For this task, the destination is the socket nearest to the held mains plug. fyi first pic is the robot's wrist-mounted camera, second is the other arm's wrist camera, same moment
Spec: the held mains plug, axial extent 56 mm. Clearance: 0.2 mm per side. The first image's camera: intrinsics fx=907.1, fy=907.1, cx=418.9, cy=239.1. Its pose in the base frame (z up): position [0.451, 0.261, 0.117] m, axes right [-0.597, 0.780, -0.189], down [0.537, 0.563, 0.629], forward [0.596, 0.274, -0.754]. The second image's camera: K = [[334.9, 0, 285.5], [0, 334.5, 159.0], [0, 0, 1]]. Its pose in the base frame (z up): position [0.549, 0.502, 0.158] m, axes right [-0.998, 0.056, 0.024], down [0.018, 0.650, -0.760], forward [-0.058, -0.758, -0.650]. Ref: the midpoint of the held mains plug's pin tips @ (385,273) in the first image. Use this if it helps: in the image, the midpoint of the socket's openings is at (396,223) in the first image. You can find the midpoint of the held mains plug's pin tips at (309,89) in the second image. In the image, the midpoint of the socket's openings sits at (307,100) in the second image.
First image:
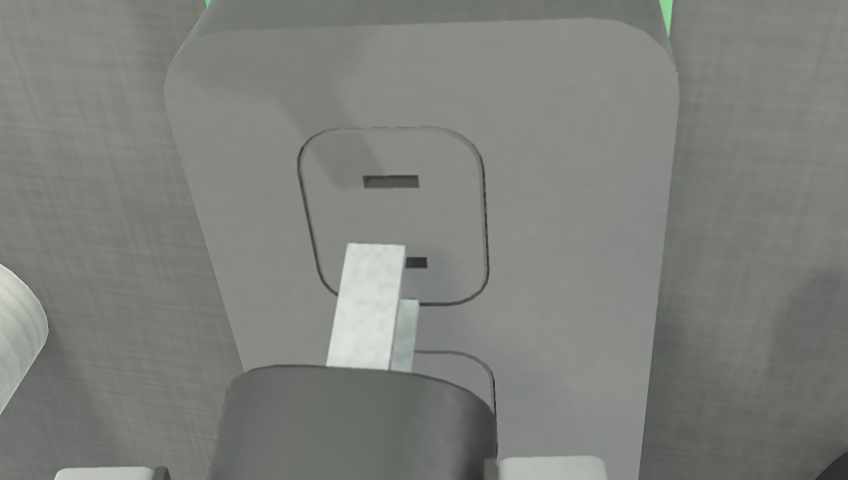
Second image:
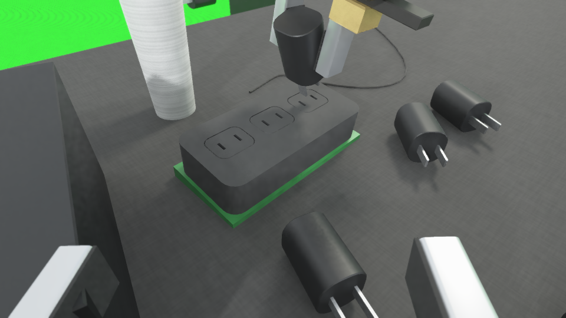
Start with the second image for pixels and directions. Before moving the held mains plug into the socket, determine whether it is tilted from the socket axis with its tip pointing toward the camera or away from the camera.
Away
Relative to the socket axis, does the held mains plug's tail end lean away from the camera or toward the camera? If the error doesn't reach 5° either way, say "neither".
Toward
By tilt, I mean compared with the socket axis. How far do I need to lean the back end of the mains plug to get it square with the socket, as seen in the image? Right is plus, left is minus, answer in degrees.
14°
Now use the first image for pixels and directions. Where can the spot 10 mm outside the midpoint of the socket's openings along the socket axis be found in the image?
(386,277)
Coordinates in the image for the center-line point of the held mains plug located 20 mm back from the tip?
(361,441)
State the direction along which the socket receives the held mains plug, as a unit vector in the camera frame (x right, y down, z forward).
[0.10, -0.63, 0.77]
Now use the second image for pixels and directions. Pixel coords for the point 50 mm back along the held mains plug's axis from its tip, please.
(299,28)
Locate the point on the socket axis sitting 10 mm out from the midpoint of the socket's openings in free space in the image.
(309,88)
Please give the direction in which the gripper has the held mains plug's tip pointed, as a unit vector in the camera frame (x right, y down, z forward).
[0.18, 0.55, 0.82]
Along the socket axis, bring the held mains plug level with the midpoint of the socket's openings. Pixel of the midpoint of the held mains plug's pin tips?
(307,100)
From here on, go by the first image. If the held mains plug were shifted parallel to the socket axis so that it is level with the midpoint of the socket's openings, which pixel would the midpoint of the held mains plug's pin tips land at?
(395,223)
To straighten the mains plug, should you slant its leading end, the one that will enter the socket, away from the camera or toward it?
away
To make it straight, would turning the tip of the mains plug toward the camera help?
No
